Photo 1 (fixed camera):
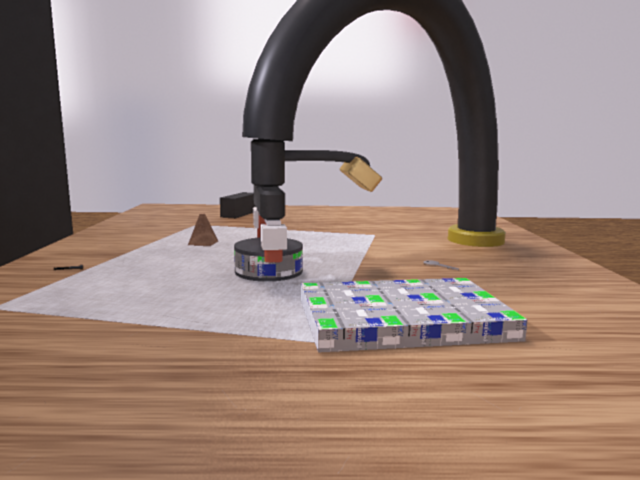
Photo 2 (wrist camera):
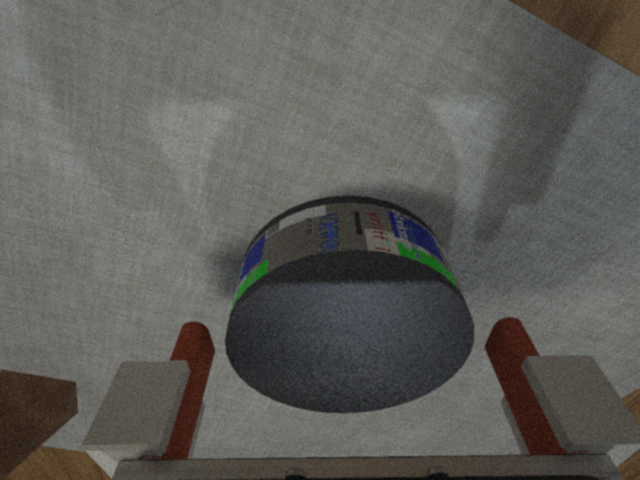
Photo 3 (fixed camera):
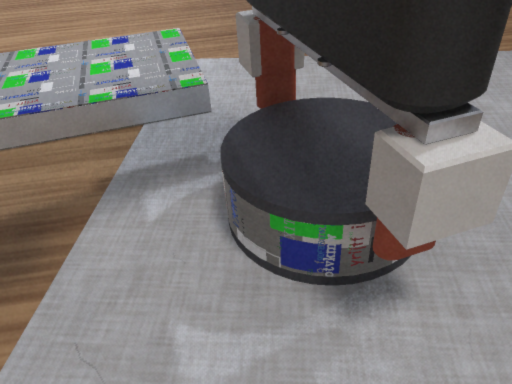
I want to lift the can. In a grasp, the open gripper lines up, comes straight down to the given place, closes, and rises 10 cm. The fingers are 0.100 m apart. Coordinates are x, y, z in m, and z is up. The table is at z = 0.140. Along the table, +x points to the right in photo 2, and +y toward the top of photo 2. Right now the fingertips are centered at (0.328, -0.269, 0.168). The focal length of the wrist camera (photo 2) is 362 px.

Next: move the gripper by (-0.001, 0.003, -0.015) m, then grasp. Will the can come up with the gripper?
Yes.
